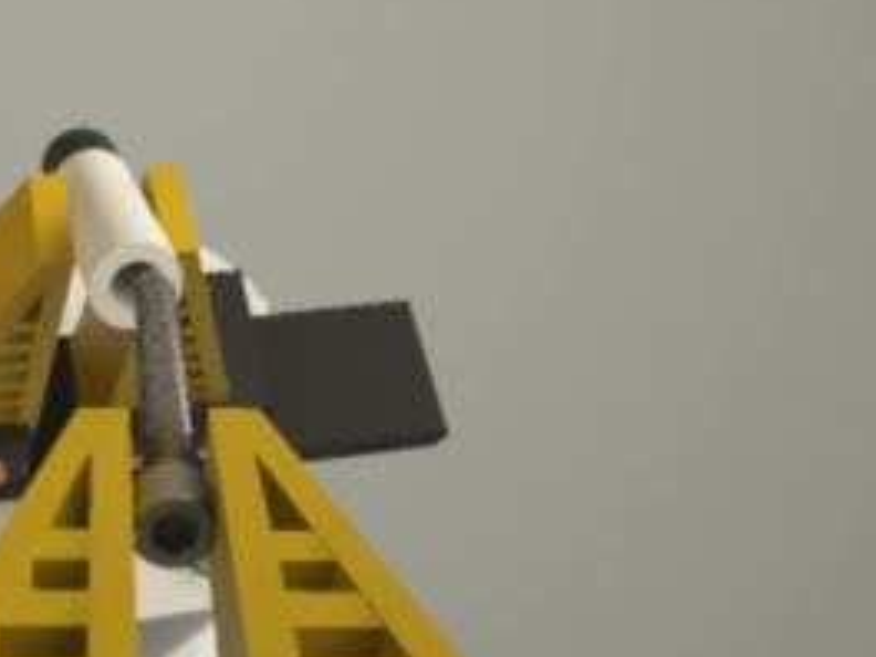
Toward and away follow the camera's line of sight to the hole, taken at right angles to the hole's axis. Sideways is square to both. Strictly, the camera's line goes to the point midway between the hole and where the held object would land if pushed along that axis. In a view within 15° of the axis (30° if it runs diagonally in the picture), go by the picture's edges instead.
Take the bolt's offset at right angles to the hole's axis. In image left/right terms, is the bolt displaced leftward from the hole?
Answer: No
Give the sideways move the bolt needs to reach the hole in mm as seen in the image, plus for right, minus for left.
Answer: -1 mm
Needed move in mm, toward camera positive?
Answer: -1 mm
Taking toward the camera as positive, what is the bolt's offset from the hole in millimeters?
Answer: 1 mm
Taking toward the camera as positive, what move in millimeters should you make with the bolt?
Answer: -1 mm
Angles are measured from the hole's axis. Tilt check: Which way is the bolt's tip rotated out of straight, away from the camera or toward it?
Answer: The tip is rotated 6° away from the camera.
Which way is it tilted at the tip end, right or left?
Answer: right
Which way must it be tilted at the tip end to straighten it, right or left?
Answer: left
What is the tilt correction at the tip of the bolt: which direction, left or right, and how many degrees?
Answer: Left, 10°
